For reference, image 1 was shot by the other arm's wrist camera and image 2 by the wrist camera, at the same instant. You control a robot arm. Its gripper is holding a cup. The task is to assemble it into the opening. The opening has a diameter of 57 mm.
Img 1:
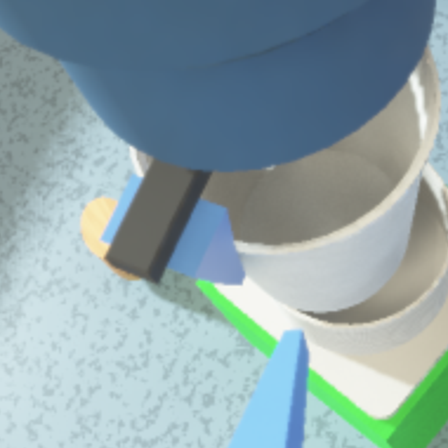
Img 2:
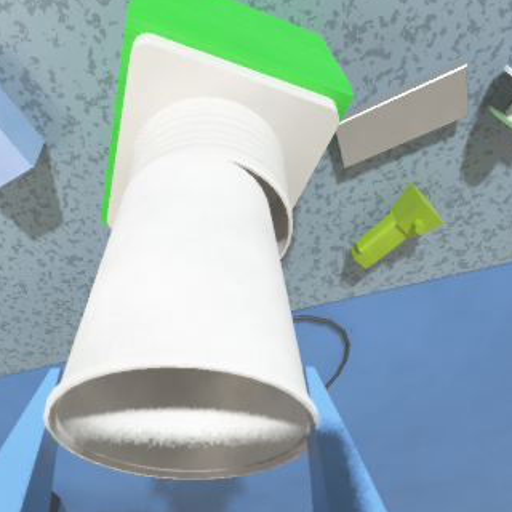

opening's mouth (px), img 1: [351, 227]
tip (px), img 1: [322, 227]
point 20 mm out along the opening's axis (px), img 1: [345, 200]
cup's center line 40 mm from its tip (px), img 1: [304, 172]
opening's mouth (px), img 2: [207, 235]
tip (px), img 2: [196, 221]
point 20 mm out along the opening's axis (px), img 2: [206, 277]
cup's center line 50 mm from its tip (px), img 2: [189, 344]
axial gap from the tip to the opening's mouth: 0.0017 m
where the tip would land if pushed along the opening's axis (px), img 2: [196, 218]
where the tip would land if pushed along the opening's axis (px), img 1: [323, 229]
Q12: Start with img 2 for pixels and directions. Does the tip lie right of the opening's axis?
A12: no
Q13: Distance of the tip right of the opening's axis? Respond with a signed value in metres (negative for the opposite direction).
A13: -0.0038
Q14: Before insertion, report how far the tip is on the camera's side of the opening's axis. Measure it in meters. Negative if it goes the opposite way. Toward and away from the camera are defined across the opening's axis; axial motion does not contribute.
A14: +0.0072
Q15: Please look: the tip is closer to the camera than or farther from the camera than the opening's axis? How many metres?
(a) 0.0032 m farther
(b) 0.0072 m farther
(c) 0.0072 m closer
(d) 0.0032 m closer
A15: c
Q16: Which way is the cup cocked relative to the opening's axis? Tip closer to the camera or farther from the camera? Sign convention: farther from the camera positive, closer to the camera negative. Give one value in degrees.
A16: 0
